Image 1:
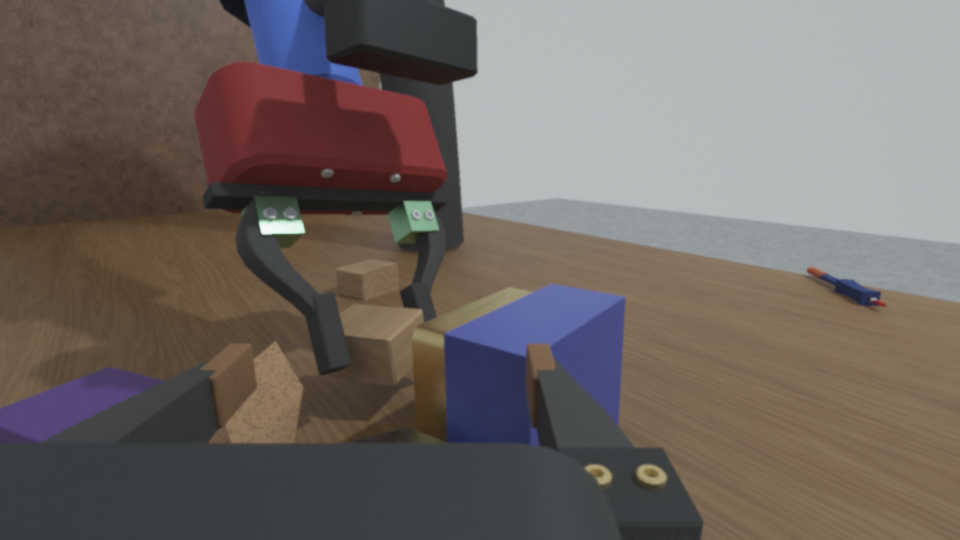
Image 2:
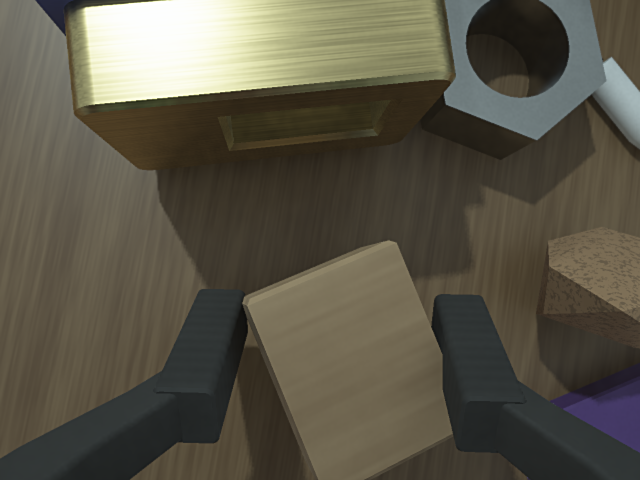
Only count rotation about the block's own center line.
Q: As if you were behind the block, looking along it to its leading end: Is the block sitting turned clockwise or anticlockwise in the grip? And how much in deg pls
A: 14.6° clockwise

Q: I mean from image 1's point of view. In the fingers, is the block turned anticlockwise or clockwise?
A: Anticlockwise
